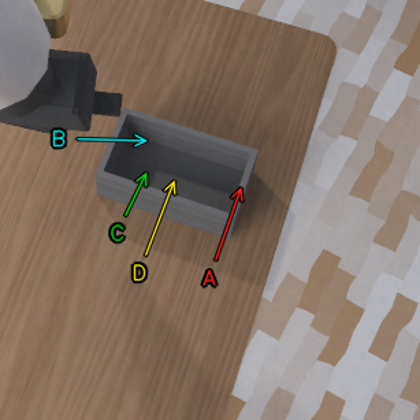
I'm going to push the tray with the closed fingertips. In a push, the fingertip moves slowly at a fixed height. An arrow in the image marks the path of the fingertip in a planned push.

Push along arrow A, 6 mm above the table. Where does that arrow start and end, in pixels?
From [215, 259] to [240, 188]

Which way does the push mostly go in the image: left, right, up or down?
up

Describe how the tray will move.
It slides, and turns counterclockwise by about 35° (seen from above).
